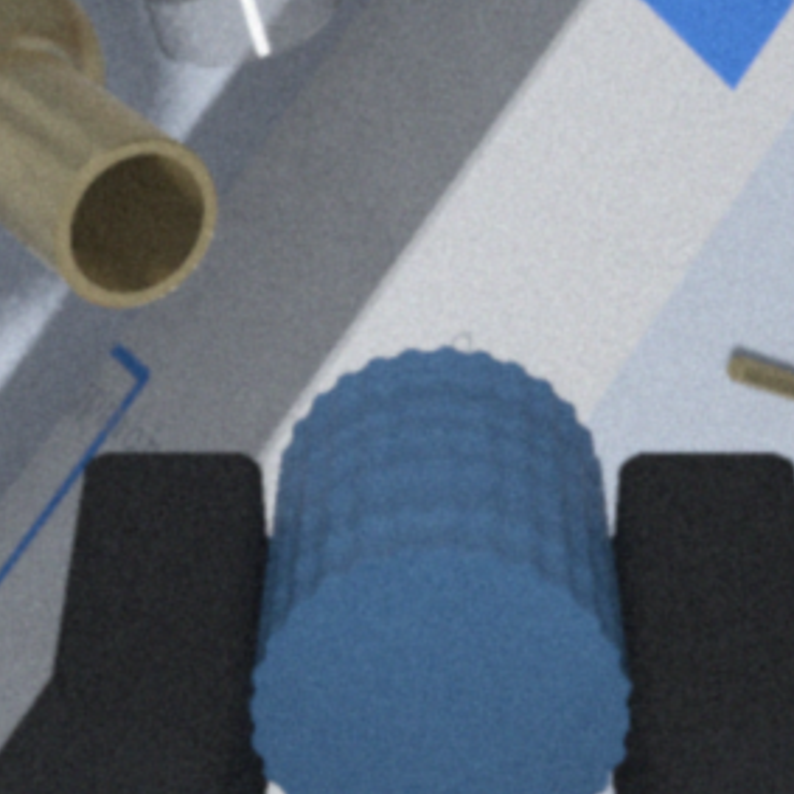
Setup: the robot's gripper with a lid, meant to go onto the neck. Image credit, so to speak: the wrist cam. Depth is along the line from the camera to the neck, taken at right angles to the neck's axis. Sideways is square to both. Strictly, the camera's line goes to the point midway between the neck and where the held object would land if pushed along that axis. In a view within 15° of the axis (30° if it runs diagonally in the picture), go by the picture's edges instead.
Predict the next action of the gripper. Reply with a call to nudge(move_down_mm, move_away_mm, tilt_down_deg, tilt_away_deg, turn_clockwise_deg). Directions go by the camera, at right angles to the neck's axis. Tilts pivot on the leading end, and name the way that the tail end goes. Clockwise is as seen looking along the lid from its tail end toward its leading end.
nudge(-1.0, -1.3, -26, 21, 0)
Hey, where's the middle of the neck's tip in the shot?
(138, 223)
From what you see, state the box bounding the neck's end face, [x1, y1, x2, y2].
[54, 137, 218, 309]
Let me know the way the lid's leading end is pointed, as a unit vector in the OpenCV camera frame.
[0.00, -0.31, 0.95]
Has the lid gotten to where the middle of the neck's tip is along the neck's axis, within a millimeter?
no
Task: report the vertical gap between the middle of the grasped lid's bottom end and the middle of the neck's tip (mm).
33.3 mm
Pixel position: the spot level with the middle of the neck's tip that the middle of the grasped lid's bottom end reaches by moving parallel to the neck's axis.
(141, 247)
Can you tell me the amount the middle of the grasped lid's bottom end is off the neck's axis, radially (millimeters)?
1.6 mm
